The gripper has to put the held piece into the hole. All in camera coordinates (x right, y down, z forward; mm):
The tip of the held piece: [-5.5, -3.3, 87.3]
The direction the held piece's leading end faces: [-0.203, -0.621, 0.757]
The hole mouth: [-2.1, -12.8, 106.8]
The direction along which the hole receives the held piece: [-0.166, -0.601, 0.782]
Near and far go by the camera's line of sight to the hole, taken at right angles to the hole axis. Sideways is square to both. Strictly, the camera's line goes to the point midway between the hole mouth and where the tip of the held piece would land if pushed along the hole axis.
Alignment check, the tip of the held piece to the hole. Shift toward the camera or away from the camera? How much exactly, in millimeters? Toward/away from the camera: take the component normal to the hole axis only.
Away, 5.7 mm
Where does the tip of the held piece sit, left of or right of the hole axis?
Left
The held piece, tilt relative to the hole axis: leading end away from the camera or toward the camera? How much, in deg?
Toward, 2.1 degrees
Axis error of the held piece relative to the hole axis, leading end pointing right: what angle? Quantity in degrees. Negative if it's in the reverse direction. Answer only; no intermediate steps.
-1.8
